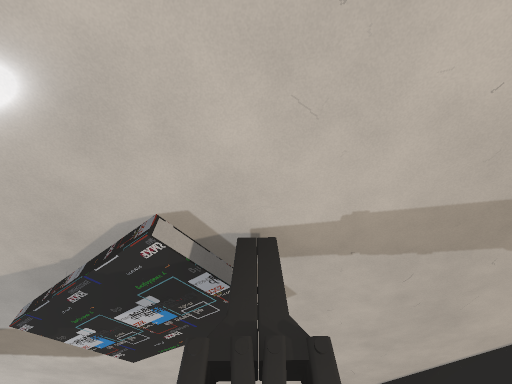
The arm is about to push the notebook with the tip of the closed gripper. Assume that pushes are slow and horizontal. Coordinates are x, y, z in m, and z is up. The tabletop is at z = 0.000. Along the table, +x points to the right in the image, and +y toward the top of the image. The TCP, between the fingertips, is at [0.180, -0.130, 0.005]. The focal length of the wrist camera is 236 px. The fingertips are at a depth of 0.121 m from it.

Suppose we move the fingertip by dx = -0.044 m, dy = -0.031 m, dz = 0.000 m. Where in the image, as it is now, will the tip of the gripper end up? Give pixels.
[182, 285]

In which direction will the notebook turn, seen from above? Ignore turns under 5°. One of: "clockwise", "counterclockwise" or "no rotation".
no rotation
